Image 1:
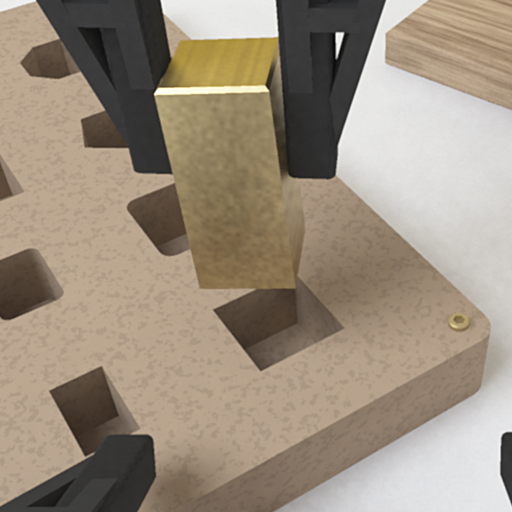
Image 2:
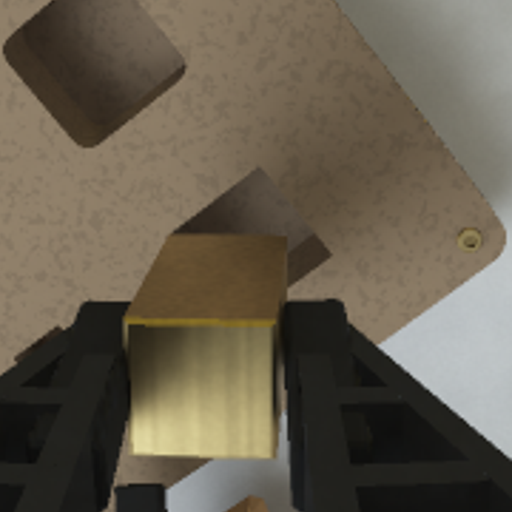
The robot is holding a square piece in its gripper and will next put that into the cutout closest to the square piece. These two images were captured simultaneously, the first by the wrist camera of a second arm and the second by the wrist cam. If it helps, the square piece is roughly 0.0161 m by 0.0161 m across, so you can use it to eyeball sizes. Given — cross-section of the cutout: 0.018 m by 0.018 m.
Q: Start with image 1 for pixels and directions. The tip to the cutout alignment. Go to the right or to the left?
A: right
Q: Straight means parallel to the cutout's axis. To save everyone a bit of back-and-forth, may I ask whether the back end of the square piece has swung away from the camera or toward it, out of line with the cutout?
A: Away
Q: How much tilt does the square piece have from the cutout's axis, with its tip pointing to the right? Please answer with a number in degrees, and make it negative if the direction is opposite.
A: 2
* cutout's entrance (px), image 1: (278, 318)
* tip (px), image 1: (254, 260)
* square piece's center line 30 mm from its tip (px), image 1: (228, 105)
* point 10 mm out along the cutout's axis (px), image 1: (274, 281)
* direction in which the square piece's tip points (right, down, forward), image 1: [0.07, 0.74, 0.67]
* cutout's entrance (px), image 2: (249, 246)
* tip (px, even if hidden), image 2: (228, 290)
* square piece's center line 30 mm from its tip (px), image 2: (207, 368)
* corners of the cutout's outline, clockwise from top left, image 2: (166, 236), (259, 165), (333, 255), (240, 323)
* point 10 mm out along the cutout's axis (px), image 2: (249, 269)
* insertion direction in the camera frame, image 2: [0.02, -0.24, 0.97]
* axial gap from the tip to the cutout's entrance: 16 mm
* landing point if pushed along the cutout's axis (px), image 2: (231, 251)
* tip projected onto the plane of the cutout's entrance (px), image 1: (262, 321)
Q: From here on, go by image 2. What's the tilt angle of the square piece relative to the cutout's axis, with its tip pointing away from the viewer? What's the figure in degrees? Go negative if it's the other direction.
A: 4
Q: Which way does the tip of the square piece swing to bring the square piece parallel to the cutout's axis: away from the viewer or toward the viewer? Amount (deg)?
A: toward, 4 degrees
